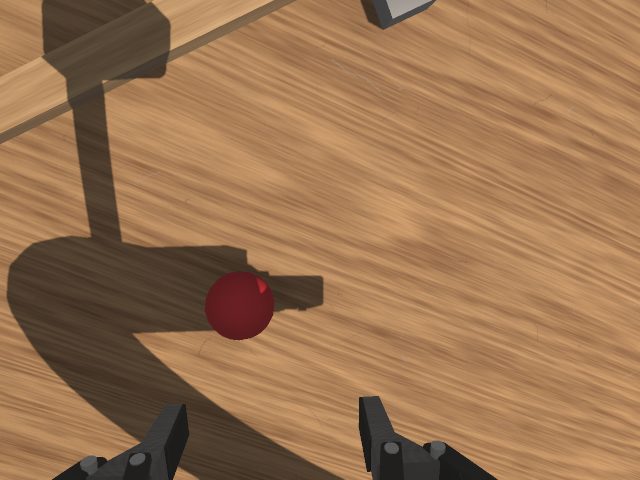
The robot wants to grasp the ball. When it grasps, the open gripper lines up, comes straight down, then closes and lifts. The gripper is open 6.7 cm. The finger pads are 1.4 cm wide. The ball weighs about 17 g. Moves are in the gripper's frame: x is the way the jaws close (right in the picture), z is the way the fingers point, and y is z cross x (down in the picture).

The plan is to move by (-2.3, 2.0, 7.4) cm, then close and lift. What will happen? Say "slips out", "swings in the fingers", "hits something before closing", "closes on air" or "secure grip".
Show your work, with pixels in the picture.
Open fingertips: (184, 362) and (301, 358)
Their height above the table: 2.2 cm
Way in: clear.
Between the pads: nothing. They close 0.7 cm to the side of it.
Answer: closes on air

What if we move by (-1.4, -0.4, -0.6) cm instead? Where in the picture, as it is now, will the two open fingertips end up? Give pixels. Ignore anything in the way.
(145, 423) and (324, 416)

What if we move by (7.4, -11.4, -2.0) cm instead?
(399, 107) and (635, 104)
